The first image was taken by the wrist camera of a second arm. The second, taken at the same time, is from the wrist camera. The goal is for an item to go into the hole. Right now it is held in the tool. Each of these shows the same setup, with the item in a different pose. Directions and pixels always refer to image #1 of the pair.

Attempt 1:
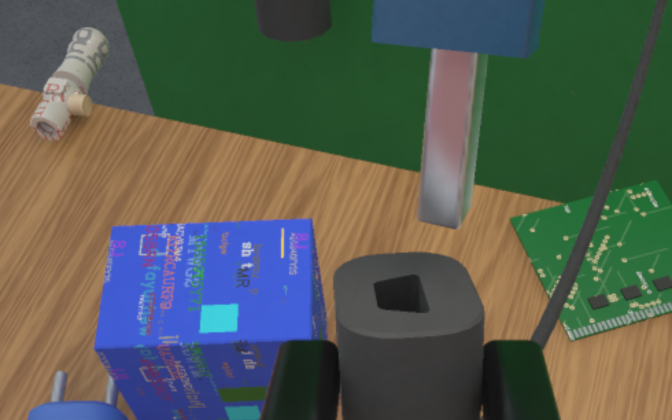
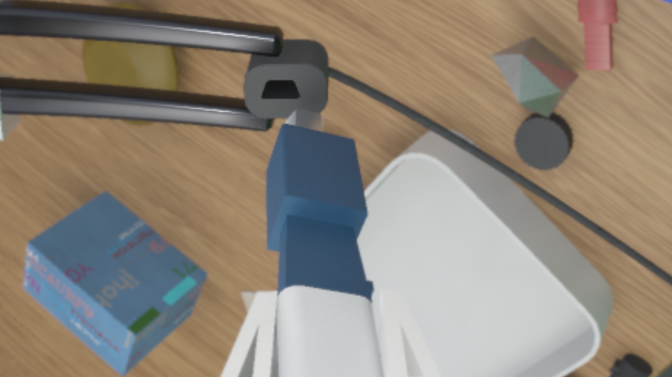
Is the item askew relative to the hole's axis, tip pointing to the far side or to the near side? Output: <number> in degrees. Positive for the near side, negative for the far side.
+4.8

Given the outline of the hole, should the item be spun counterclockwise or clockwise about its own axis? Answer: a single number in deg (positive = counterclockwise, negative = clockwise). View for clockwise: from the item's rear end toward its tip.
+18.0

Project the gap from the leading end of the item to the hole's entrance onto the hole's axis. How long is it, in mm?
6.4 mm

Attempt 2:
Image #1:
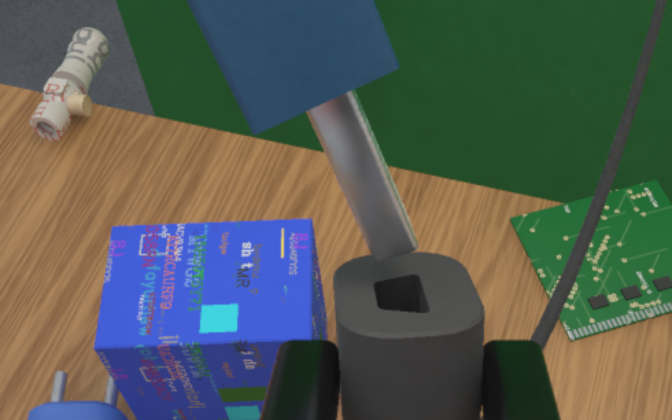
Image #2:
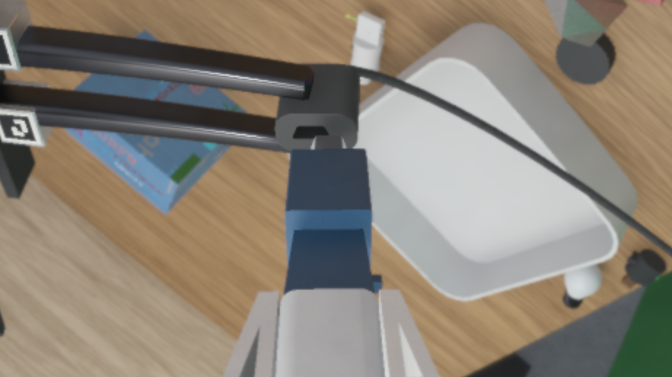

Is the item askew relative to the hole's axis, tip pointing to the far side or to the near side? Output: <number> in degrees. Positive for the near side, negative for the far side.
+1.7

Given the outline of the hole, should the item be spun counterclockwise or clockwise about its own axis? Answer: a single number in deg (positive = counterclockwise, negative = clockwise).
+1.0

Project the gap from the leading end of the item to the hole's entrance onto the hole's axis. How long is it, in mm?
4.0 mm

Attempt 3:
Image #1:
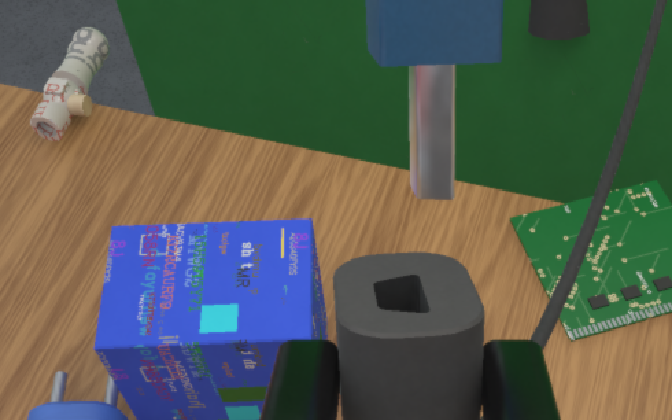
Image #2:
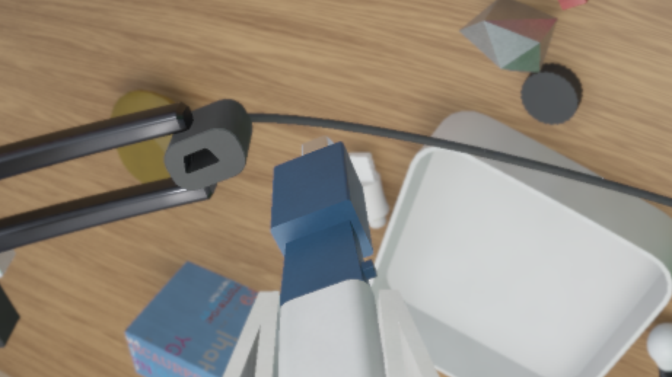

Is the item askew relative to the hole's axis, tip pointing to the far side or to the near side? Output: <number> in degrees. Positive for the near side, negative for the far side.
+2.2

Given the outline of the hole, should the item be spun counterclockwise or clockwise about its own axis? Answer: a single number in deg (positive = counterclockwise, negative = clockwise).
-0.8

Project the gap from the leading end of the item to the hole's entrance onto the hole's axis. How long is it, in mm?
1.2 mm
